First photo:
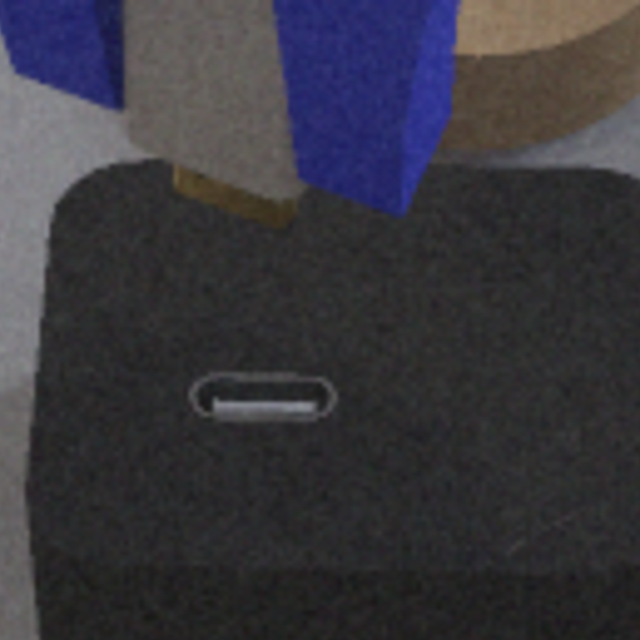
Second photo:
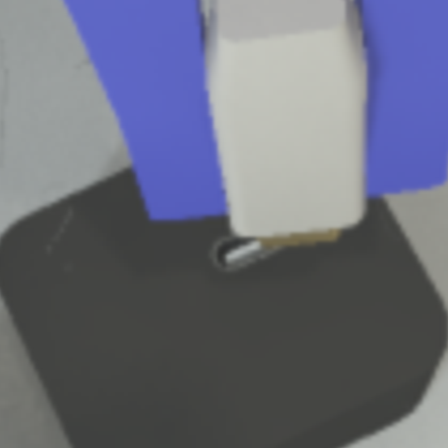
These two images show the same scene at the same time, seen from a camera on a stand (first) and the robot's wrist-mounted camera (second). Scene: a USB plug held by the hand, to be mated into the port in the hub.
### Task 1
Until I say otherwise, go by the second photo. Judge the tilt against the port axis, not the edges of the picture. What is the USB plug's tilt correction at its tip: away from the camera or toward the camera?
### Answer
The tip needs 6° away from the camera.
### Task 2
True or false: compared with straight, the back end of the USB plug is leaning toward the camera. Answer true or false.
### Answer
false
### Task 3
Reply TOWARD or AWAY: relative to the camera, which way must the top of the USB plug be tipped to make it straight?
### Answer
TOWARD
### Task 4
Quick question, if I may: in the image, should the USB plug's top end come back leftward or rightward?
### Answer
It should come back 5° rightward.
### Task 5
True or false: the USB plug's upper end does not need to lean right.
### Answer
false
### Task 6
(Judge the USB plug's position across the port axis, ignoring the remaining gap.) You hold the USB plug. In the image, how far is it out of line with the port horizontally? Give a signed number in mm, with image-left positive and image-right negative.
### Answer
-4.6 mm
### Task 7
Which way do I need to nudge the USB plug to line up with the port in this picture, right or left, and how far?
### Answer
Left, 4.6 mm
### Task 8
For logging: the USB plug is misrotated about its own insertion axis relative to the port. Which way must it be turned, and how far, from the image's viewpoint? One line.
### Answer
counterclockwise 22 degrees
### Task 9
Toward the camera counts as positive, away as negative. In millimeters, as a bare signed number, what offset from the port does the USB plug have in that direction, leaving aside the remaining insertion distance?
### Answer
4.2
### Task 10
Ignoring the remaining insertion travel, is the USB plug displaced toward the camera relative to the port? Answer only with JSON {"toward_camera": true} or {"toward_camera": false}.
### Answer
{"toward_camera": true}
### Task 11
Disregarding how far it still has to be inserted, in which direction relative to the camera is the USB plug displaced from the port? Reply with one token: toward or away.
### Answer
toward
